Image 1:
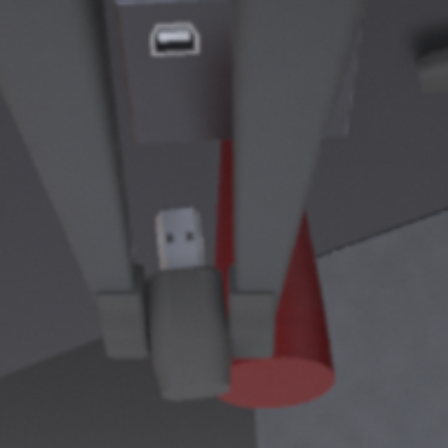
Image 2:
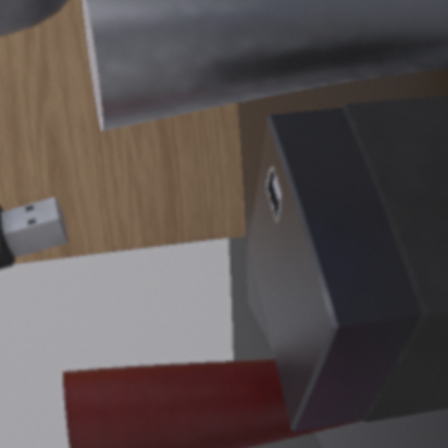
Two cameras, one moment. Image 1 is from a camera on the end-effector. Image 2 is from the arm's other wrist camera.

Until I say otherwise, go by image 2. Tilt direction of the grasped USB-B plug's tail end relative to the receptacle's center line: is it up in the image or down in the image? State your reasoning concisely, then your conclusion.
Tip at (62, 217)
10 mm back along its center line: (16, 230)
If it were straight, that would be at (13, 223)
The difference has a component of 7.3 px down in the image
At about 4.82 px/mm, that's 7.3 / 4.82 = 1.5 mm
Its tail end leans asin(1.5 / 10) = 9° that way, so its tip points up in the image
Final answer: down
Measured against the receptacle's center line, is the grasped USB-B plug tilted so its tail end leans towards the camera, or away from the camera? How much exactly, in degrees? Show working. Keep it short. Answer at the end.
If it were straight, the grasped USB-B plug would be seen about 91° from end-on
It's seen about 96° from end-on
Its tail end leans 96 - 91 = 5° away from the camera, so its tip points towards the camera
Final answer: 5° away
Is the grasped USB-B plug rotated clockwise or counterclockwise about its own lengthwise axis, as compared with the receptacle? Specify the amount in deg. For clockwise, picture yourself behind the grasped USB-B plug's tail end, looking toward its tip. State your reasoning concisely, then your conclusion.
Across its tip, its midline runs from (59, 202) to (65, 232)
Matched to the receptacle, that would run from (59, 202) to (65, 232)
So it's rolled about 0°
Final answer: 0°
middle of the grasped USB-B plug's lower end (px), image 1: (177, 216)
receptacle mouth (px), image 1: (174, 39)
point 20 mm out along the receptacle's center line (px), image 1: (176, 112)
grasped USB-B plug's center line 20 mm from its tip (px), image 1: (188, 320)
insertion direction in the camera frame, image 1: [-0.04, -0.90, 0.42]
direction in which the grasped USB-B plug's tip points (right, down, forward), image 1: [-0.11, -0.96, 0.27]
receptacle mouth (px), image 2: (274, 192)
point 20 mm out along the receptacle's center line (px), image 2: (180, 203)
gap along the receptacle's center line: 44.6 mm
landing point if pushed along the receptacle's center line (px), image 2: (274, 192)
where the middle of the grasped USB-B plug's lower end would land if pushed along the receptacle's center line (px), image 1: (173, 39)
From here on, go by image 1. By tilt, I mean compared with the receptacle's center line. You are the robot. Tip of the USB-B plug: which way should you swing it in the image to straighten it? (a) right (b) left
a
